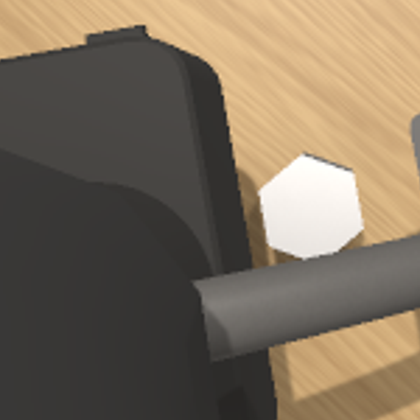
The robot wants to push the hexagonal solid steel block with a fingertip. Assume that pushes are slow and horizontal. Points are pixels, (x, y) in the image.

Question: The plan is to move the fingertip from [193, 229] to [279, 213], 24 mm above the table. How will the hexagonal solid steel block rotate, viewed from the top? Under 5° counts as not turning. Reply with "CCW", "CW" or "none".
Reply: none
